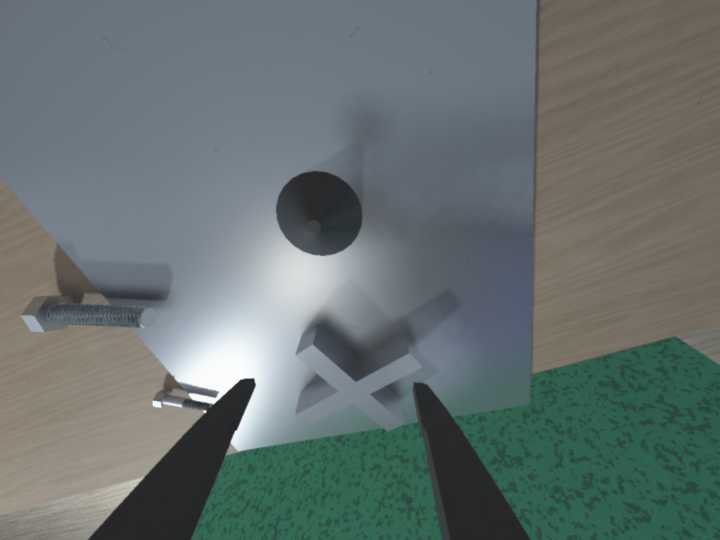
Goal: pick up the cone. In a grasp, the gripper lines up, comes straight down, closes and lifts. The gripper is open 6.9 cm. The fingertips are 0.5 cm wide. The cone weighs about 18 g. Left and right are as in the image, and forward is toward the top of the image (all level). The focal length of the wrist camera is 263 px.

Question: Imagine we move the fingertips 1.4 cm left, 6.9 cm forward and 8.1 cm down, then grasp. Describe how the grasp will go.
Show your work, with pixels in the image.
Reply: Open fingertips: (260, 185) and (376, 188)
Their height above the table: 0.8 cm
Way in: clear.
The fingers overlap it by 0.1 cm from their tips.
They only catch its edge, so the first finger pushes it aside.
Answer: A finger catches its edge, and pushes it aside.

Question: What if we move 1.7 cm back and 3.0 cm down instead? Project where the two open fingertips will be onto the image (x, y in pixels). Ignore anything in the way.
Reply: (280, 358) and (401, 361)

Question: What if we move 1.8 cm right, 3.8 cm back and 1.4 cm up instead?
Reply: (299, 463) and (449, 467)

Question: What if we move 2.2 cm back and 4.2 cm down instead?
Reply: (286, 349) and (398, 352)

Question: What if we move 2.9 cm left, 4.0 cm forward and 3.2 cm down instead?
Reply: (205, 266) and (349, 270)

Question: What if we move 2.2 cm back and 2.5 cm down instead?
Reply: (279, 370) and (401, 373)

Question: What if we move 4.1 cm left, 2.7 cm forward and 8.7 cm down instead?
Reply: (235, 246) and (335, 249)

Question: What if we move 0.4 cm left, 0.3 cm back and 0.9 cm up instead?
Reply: (239, 402) and (406, 407)
